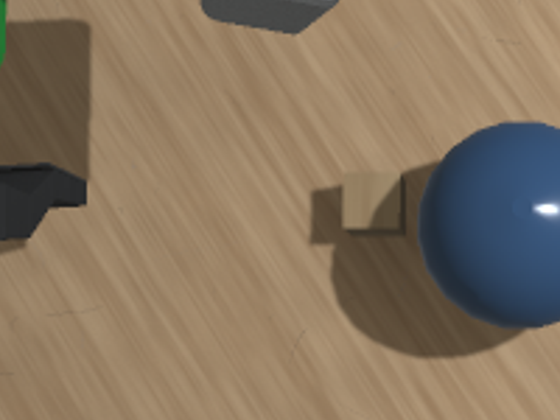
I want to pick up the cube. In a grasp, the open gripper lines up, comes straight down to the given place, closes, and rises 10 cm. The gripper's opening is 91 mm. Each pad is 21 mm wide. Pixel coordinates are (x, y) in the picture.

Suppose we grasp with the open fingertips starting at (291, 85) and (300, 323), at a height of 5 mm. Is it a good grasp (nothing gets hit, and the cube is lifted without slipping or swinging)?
No
